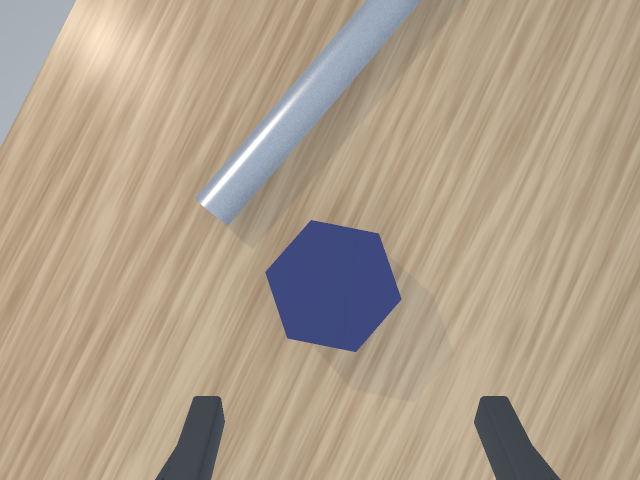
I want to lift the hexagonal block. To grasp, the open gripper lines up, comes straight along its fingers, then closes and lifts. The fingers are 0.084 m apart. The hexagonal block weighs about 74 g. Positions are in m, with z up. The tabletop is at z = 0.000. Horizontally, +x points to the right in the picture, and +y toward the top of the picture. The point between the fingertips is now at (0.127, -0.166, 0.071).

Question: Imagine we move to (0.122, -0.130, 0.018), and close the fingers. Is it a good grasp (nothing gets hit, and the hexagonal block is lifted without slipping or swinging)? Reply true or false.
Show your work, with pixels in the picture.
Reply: Open fingertips: (240, 287) and (419, 287)
Their height above the table: 0.018 m
Way in: clear.
The fingers overlap it by 0.024 m from their tips.
Width at the pads: 0.056 m
Once gripped, the pads press on it about 10° from head-on.
Weight: about 74 g
Center of mass: (332, 282)
The pads can hold that.
Answer: true

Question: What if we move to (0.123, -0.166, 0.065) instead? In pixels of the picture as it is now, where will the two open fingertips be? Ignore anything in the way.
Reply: (217, 402) and (457, 402)

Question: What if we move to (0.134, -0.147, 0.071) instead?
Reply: (242, 352) and (494, 352)

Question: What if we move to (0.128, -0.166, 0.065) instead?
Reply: (231, 402) and (472, 402)

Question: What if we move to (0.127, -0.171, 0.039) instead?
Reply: (242, 390) and (445, 390)

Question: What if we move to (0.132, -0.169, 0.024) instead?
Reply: (258, 374) and (444, 374)

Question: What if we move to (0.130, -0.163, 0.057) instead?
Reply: (241, 384) and (468, 384)
